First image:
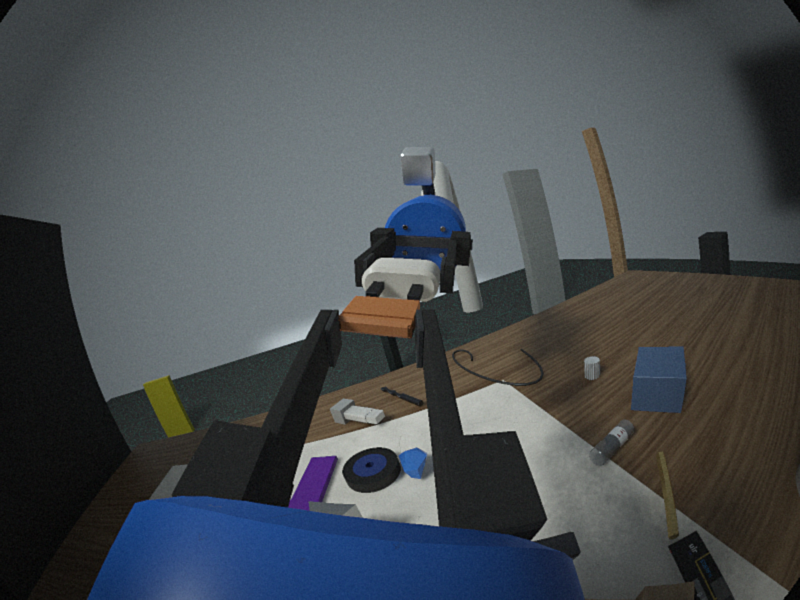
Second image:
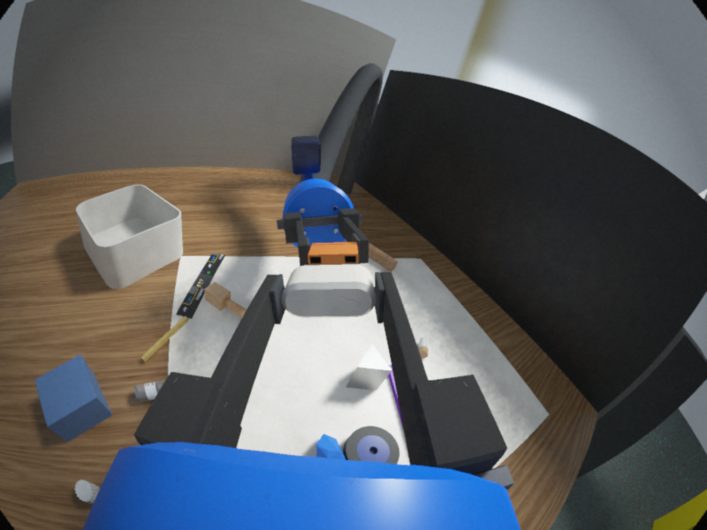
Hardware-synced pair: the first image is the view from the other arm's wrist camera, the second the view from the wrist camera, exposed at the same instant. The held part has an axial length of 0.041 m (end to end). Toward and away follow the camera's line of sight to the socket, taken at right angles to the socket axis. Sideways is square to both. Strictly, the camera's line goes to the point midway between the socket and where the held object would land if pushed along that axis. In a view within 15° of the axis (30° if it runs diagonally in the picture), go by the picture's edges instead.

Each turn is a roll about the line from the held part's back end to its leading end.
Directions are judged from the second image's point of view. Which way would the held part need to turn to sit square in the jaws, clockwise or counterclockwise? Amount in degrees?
0.0°
